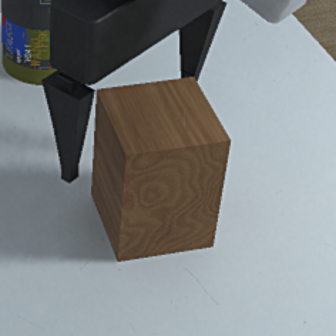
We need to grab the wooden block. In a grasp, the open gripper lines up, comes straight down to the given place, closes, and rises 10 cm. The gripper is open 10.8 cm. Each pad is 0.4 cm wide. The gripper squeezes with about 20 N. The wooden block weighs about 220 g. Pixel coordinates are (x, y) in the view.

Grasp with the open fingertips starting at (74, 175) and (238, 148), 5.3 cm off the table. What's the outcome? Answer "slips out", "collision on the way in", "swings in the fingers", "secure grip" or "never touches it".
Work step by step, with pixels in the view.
Way in: clear.
The fingers overlap it by 3.5 cm from their tips.
Width at the pads: 6.3 cm
Once gripped, the pads press on it head-on.
Weight: about 220 g
Center of mass: (155, 169), 0.4 cm horizontally from the middle of where it's gripped
The pads can hold that.
Answer: secure grip
